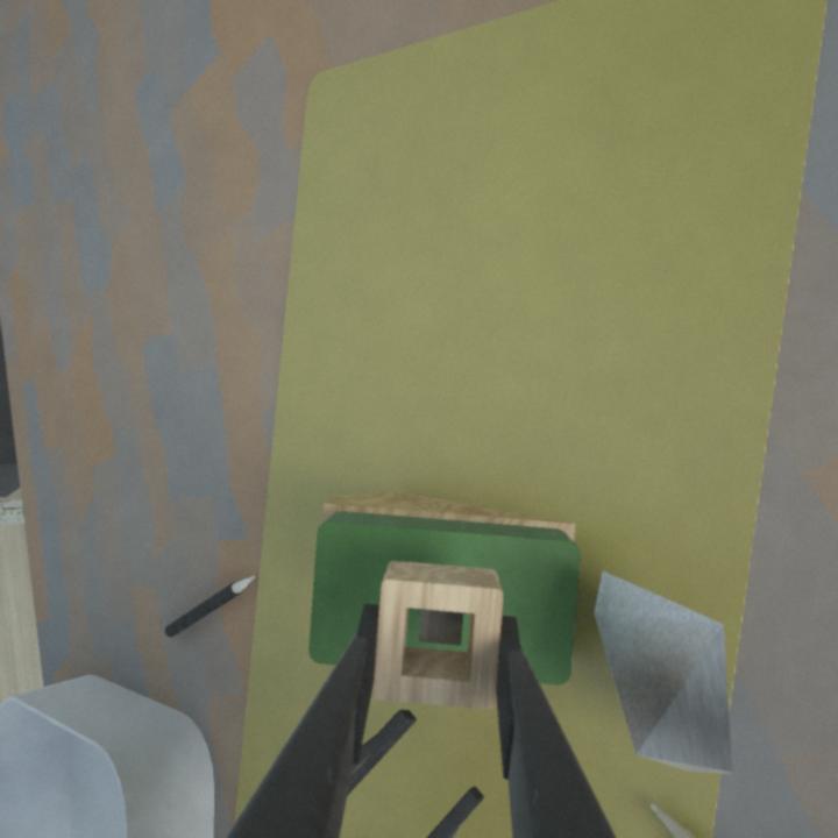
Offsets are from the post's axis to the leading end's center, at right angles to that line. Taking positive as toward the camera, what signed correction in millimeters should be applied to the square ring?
-1.5 mm
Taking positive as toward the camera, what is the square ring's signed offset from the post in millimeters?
+1.5 mm
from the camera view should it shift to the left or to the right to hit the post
to the right
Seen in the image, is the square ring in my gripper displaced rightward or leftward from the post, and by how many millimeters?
Leftward, 0.8 mm
